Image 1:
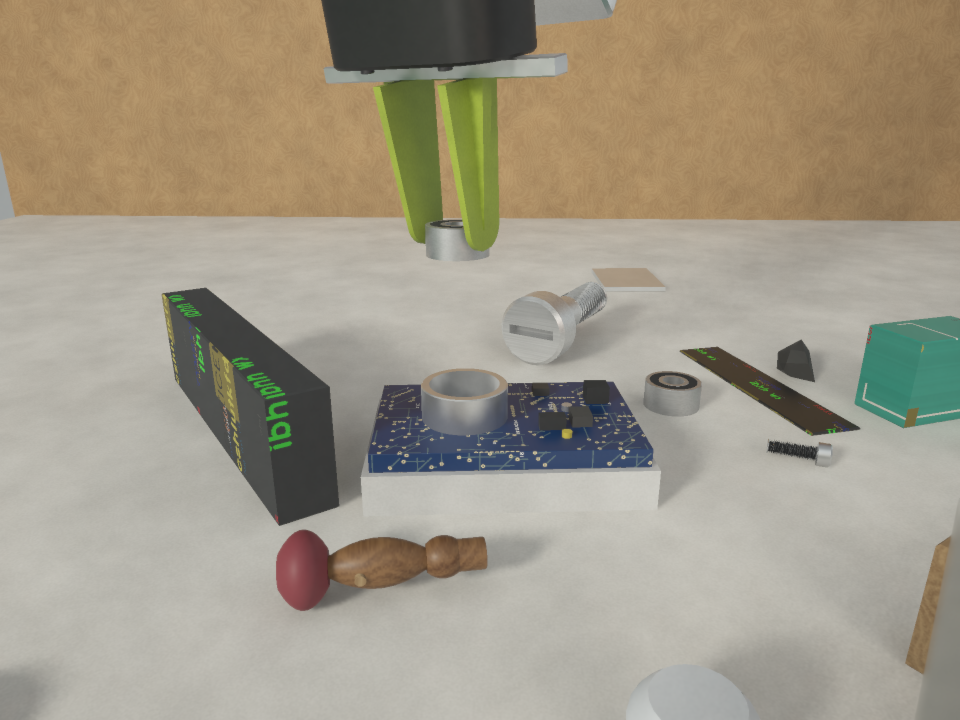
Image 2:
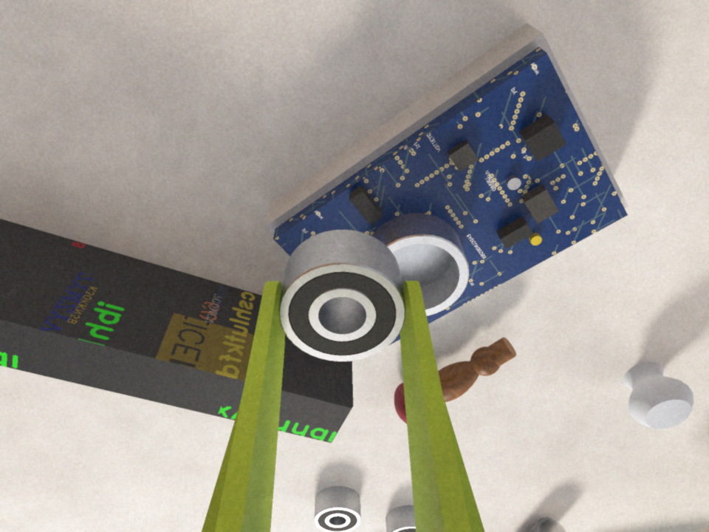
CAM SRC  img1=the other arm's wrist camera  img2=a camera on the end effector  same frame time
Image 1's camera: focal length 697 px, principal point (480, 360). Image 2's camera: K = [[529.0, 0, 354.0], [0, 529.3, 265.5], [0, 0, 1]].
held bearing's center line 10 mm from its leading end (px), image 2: (342, 308)
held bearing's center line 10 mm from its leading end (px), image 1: (457, 229)
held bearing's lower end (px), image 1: (457, 255)
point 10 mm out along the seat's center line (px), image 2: (422, 298)
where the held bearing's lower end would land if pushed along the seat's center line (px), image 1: (459, 350)
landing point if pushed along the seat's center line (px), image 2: (341, 195)
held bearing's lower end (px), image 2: (342, 279)
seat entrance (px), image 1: (464, 383)
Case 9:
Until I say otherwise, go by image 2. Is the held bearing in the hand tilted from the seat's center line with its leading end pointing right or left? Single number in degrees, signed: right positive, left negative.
0.5
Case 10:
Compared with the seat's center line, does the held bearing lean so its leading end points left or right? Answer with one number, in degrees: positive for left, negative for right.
-0.5
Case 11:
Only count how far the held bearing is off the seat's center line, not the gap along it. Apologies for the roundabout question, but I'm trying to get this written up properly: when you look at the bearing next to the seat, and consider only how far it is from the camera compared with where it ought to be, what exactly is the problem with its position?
It's too close to the camera
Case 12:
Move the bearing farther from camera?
Yes
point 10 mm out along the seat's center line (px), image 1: (464, 357)
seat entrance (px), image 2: (418, 278)
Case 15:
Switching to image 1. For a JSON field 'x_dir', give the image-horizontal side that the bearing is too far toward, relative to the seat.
left
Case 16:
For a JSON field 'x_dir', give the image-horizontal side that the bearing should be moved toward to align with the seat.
right
